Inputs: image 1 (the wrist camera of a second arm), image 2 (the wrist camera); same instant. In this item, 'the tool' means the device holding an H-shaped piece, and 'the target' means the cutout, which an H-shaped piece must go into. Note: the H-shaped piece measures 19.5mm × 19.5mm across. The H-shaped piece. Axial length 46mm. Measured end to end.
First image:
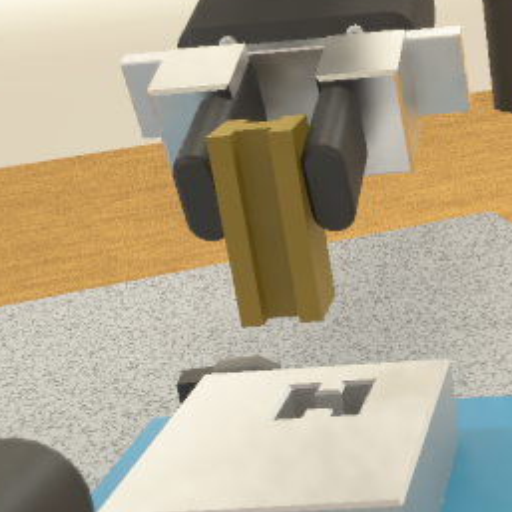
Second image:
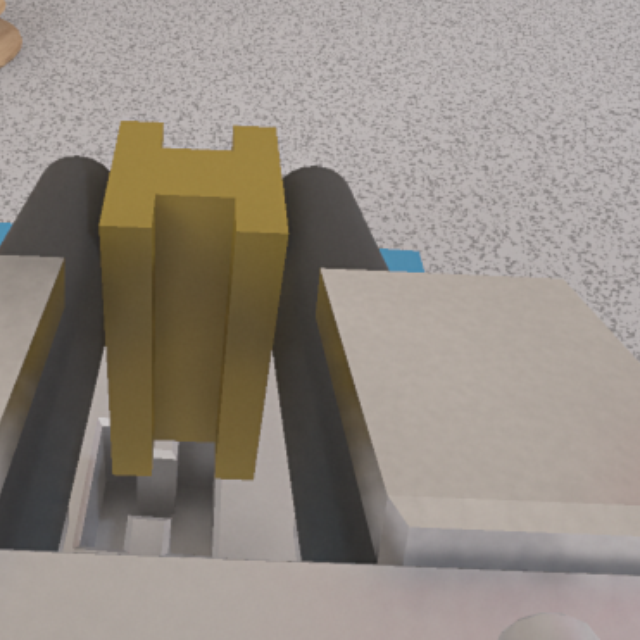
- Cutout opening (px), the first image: (322, 399)
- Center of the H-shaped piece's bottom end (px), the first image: (289, 311)
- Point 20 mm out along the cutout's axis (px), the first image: (310, 324)
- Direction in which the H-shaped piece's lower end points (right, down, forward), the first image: [0.08, 0.92, 0.38]
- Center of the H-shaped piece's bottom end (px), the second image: (185, 414)
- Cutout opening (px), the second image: (153, 483)
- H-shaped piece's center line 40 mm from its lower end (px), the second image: (194, 210)
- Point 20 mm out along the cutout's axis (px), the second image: (153, 411)
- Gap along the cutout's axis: 23.0 mm
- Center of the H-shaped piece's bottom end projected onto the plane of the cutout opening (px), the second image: (182, 497)
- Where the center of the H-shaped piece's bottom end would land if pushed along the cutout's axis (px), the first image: (304, 397)
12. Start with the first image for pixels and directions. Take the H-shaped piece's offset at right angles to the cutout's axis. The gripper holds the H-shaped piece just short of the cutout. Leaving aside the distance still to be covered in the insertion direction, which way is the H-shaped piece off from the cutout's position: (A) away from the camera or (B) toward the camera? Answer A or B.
A
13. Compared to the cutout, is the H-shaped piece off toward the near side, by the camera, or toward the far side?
Toward the far side, 3.4 mm.
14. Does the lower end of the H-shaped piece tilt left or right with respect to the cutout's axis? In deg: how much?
0 degrees
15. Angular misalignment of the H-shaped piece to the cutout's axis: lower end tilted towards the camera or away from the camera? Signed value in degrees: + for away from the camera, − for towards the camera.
0
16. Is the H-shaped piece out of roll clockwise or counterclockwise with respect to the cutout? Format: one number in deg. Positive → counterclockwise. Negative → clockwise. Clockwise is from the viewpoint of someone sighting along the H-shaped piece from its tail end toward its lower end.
2
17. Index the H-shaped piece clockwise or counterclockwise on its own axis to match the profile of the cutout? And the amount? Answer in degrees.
Clockwise, 2 degrees
